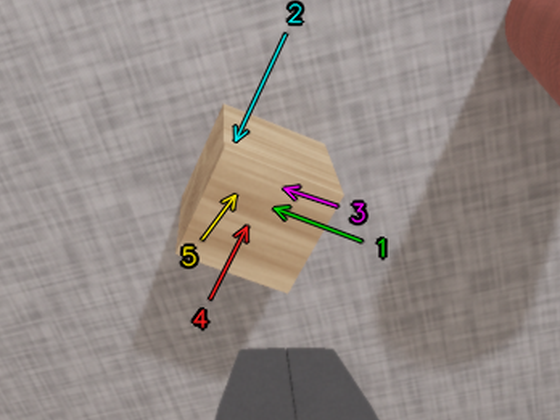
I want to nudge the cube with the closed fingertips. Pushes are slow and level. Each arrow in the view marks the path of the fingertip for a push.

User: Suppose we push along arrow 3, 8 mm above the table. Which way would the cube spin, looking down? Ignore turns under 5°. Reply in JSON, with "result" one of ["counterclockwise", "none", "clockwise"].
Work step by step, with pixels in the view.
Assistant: The push goes from (337, 206) to (284, 188).
In the view, it goes mostly left.
The center of mass is at (254, 195). Projected to the push's height, it's at (252, 177).
The push's line passes through the center of mass.
Pushing left, through the center of mass, slides it with almost no turn.
Answer: {"result": "none"}
